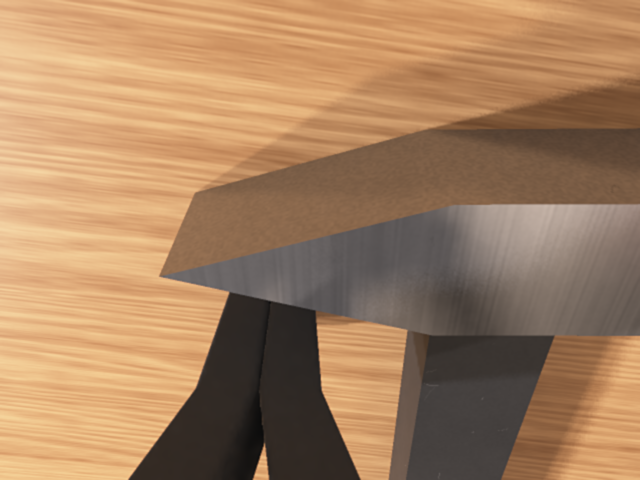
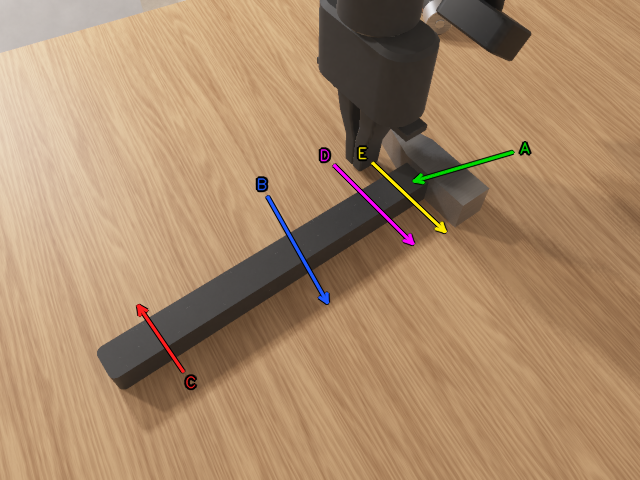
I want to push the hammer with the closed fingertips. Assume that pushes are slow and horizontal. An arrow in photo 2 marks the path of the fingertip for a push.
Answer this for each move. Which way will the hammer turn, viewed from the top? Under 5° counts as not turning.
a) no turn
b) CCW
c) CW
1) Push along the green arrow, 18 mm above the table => a
